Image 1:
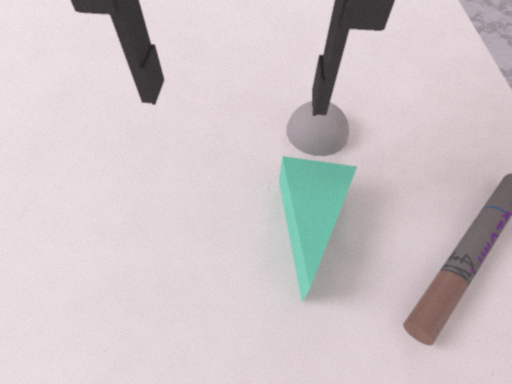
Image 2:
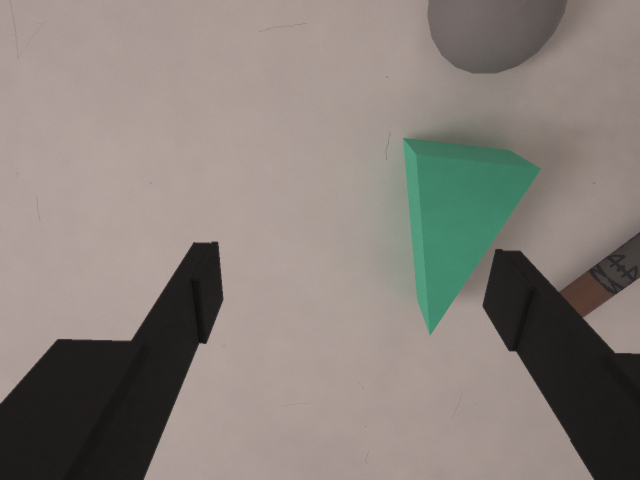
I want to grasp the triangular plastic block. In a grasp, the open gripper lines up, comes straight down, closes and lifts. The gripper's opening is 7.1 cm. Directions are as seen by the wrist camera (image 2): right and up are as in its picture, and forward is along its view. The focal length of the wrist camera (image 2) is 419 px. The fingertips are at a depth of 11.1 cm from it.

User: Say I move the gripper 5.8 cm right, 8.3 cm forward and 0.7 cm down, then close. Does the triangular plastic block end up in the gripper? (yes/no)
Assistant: yes

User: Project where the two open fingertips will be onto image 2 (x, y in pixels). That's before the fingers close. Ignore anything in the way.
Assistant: (387, 272) and (539, 276)

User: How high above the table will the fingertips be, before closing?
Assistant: 1.7 cm

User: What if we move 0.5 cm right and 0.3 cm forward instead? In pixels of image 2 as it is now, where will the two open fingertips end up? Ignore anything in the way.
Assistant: (243, 270) and (502, 276)

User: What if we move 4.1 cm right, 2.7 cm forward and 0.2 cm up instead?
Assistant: (366, 260) and (580, 265)
